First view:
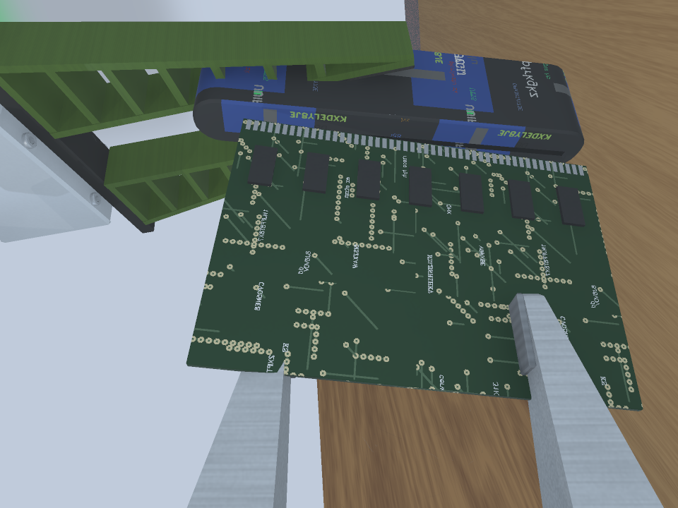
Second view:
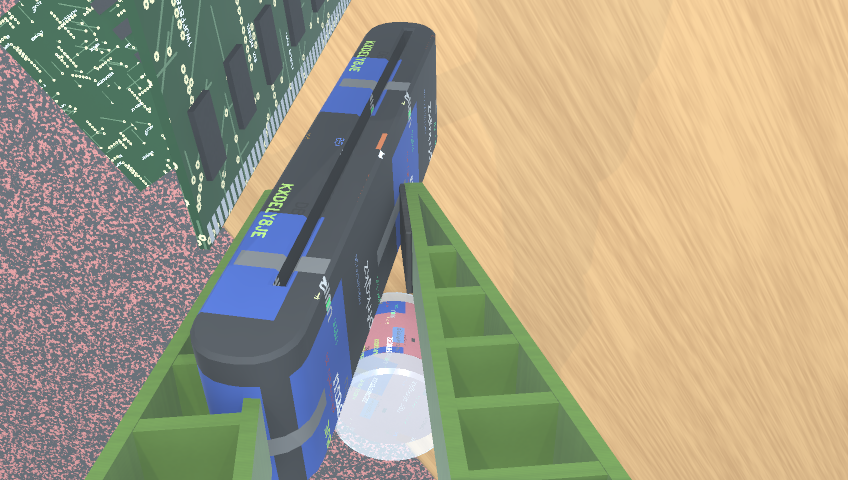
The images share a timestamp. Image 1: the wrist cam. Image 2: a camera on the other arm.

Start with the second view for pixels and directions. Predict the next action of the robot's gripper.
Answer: Tilt the held item's back end 3 degrees right and 3 degrees to the far side, pivoting on its leading end. Shift the held item 11 mm right and 2 mm to the near side. Then push it straight in.
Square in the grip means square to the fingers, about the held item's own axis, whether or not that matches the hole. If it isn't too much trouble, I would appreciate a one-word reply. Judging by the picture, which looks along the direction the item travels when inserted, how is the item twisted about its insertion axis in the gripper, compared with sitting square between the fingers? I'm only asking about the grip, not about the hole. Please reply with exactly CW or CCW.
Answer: CW
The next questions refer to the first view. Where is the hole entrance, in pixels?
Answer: (413, 142)
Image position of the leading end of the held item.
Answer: (418, 144)
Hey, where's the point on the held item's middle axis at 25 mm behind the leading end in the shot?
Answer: (419, 216)
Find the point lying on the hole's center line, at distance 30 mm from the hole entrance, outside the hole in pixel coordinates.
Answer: (420, 223)
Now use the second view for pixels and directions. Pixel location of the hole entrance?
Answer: (358, 127)
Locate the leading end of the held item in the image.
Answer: (300, 84)
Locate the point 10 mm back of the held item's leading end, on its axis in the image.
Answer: (292, 38)
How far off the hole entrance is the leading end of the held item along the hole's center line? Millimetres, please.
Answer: 10 mm
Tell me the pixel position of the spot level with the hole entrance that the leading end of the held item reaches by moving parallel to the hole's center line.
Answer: (305, 127)
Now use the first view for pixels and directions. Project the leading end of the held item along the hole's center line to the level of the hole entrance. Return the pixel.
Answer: (416, 118)
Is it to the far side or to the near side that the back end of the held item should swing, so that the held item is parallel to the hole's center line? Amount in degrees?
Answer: far side, 3 degrees
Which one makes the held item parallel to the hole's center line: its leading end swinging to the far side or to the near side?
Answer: near side
